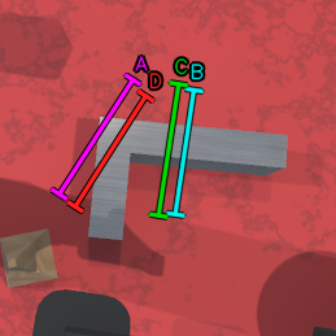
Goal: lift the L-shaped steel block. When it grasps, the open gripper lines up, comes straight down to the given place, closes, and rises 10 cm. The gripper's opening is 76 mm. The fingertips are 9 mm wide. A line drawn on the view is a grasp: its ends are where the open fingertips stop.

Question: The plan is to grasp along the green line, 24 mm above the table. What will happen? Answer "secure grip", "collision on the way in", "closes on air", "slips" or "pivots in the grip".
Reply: secure grip
